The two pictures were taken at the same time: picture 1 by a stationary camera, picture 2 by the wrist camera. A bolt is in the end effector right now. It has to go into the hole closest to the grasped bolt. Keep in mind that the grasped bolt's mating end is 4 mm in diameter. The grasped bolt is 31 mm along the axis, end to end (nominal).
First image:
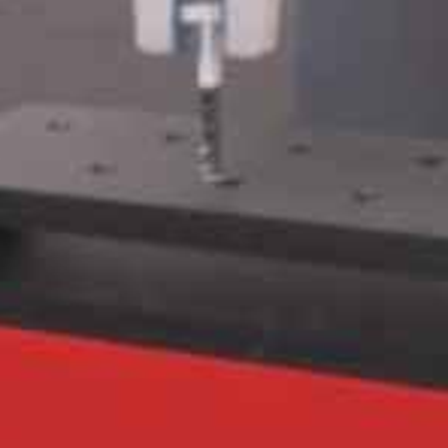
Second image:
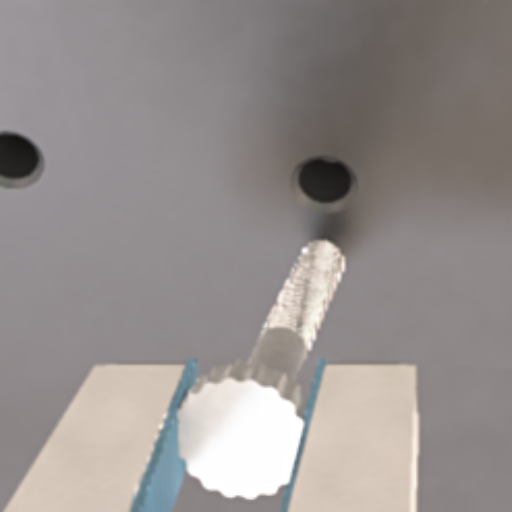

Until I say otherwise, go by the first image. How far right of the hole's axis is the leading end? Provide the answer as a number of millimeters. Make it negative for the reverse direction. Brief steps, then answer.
Leading end at (213, 178), hole at (230, 182)
Gap along the axis ≈ 2.2 mm
Pushed straight in, it lands at (214, 190)
Its miss has a component of 16.2 px left
Scale that way ≈ 5.66 px/mm
Offset = 16.2 / 5.66 = 2.9 mm
Answer: -2.9
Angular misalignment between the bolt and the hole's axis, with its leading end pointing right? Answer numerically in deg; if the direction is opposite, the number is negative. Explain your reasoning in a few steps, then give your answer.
Leading end at (213, 178)
30 mm back along its center line: (208, 8)
If it were straight, that would be at (207, 11)
The difference has a component of 1.2 px right
At about 5.73 px/mm, that's 1.2 / 5.73 = 0.2 mm
Its back end leans asin(0.2 / 30) = 0° that way
Answer: 0
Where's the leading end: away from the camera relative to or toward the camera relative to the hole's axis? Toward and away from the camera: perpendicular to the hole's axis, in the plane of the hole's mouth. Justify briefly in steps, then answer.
The first image: leading end at (213, 178), hole at (230, 182)
The second image: leading end at (322, 260), hole at (324, 184)
Let g be the gap along the axis, d the offset away from the first image's camera, and s the offset to the right in the first image
s ≈ -2.9 mm
In the first image it looks 0.7 mm out along the axis: 0.97 g + 0.25 d = 0.7
In the second image it looks 6.4 mm out along the axis: 0.55 g - 0.67 d - 0.5 s = 6.4
Solving: g = 2.2 mm, d = -5.6 mm
Answer: toward
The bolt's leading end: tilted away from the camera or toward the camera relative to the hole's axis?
toward
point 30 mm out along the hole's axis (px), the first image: (223, 16)
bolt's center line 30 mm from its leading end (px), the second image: (241, 435)
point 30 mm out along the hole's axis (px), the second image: (278, 411)
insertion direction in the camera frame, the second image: [0.00, -0.47, 0.88]
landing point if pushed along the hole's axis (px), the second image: (325, 246)
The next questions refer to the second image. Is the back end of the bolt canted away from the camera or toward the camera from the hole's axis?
toward
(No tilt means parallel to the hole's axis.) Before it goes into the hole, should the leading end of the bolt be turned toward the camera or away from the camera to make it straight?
toward
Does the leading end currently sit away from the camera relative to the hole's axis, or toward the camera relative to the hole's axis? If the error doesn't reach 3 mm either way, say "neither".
away
